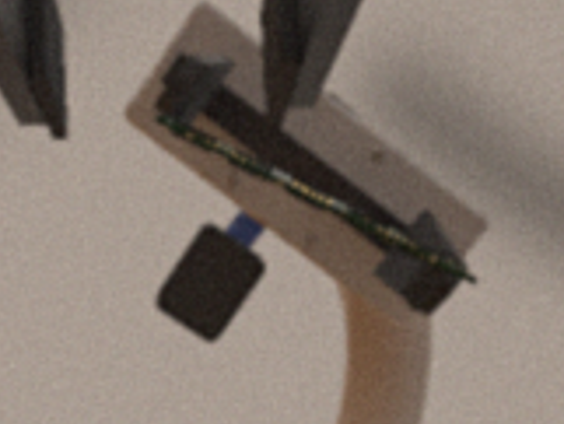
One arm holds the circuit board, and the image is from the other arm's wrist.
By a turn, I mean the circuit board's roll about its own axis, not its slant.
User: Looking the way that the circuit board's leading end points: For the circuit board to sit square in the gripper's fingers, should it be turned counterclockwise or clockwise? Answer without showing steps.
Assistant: counterclockwise
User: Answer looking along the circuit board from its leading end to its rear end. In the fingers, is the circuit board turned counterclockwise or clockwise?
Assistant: counterclockwise
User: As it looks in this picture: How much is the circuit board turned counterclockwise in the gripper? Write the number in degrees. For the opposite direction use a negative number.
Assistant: 10
